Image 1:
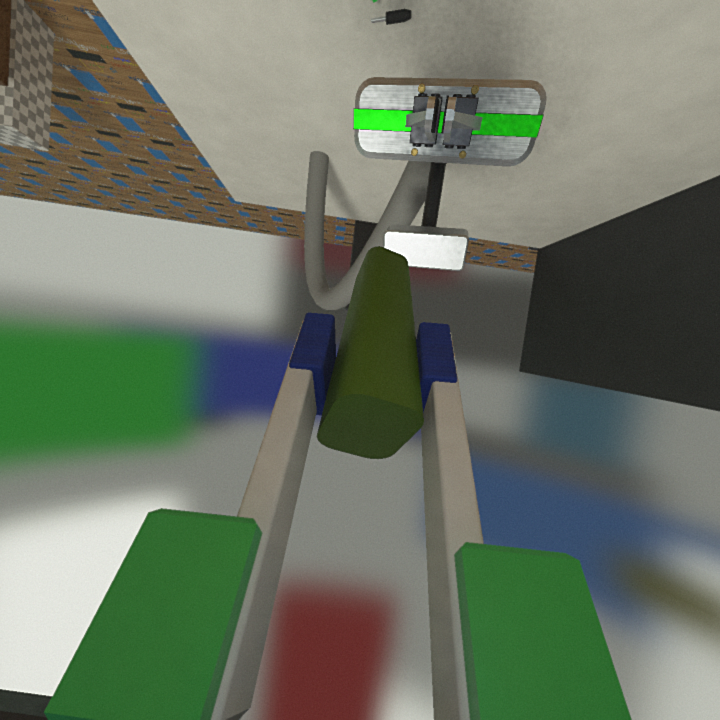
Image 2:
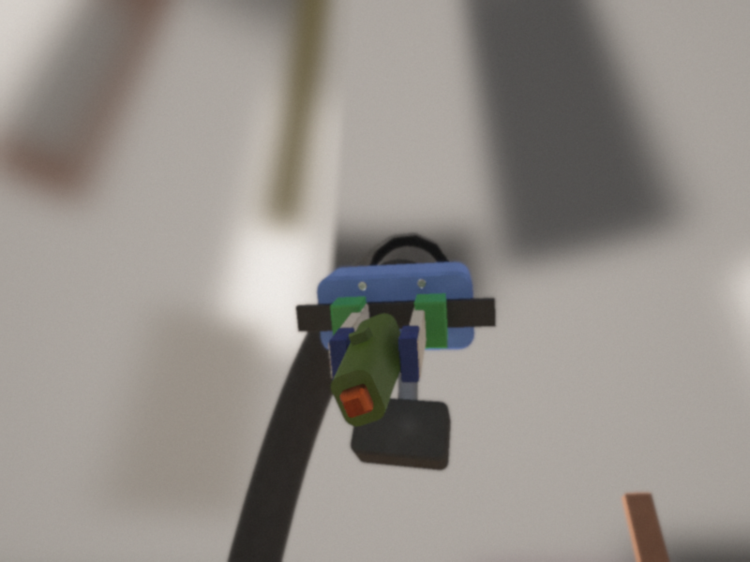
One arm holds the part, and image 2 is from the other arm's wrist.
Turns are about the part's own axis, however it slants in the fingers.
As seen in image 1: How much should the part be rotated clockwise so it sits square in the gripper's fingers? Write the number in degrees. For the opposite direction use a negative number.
-19
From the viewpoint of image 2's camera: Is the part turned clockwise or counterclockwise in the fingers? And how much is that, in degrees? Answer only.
counterclockwise, 19 deg
